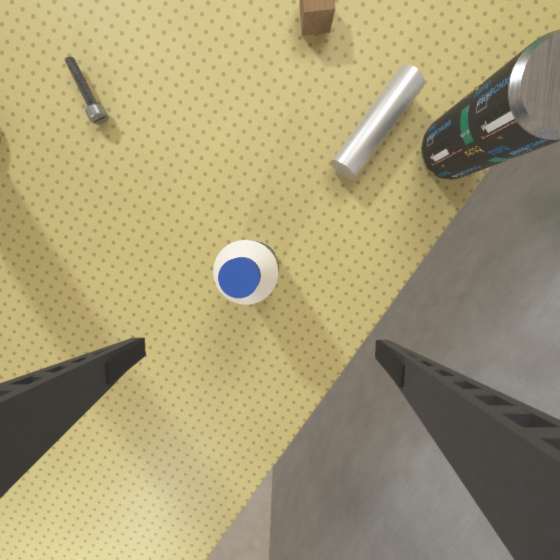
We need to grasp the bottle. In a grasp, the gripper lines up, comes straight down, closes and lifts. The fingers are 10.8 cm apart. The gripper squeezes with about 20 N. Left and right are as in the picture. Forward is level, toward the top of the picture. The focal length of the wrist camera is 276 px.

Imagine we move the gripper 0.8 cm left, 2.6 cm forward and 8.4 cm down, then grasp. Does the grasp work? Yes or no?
Yes

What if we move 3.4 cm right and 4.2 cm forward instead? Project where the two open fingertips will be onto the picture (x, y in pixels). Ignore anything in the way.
(214, 256) and (454, 258)

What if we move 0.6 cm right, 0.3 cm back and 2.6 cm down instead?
(178, 335) and (369, 337)
